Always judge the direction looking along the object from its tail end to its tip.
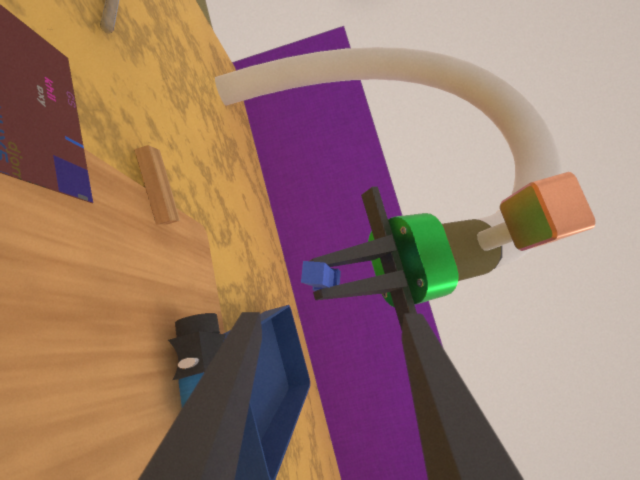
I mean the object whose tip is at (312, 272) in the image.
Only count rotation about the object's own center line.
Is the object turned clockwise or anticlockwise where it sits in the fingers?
Anticlockwise
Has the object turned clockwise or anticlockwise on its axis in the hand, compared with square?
Anticlockwise
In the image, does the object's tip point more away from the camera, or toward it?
Toward
